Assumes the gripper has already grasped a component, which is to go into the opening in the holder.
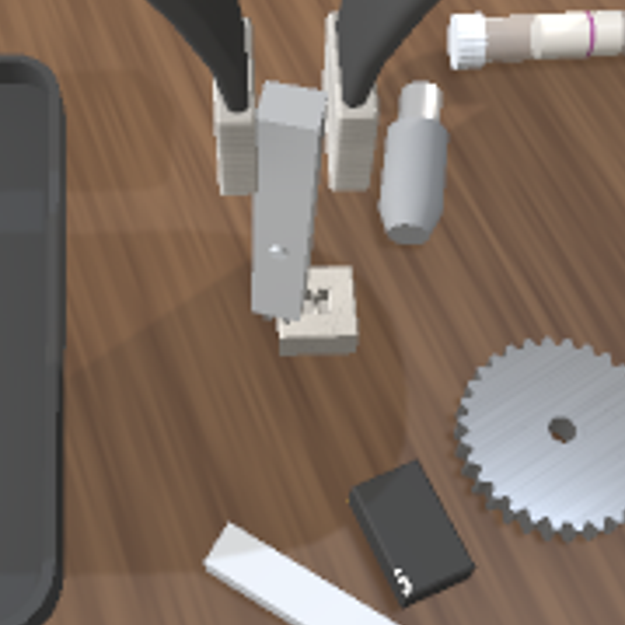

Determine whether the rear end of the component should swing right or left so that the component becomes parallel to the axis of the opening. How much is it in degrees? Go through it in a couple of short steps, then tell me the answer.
Bottom at [278, 313]
50 mm back along its center line: [287, 178]
If it were straight, that would be at [280, 178]
The difference has a component of 6.5 px right
At about 6.17 px/mm, that's 6.5 / 6.17 = 1.1 mm
Its rear end leans asin(1.1 / 50) = 1° that way, so its bottom points left
Final answer: Left, 1 degree
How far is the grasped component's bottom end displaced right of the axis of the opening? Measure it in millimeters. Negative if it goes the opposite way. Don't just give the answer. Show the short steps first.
Bottom at [278, 313], opening at [316, 300]
Gap along the axis ≈ 23.0 mm
Pushed straight in, it lands at [278, 358]
Its miss has a component of 35.7 px left
Scale that way ≈ 4.5 px/mm
Offset = 35.7 / 4.5 = 7.9 mm
Final answer: -7.9
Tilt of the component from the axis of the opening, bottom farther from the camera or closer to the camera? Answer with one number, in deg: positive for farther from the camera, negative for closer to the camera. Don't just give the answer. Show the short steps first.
If it were straight, the component would be seen about 26° from end-on
It's seen about 26° from end-on
Its rear end leans 26 - 26 = 0°
Final answer: 0
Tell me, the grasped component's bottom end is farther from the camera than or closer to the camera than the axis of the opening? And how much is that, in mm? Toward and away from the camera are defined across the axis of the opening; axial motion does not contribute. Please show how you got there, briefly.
Bottom at [278, 313], opening at [316, 300]
Gap along the axis ≈ 23.0 mm
Pushed straight in, it lands at [278, 358]
Its miss has a component of 60.3 px closer to the camera
Scale that way ≈ 4.07 px/mm
Offset = 60.3 / 4.07 = 14.8 mm
Final answer: Closer, 14.8 mm
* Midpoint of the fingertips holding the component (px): [290, 142]
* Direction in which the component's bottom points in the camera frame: [0.05, 0.51, 0.86]
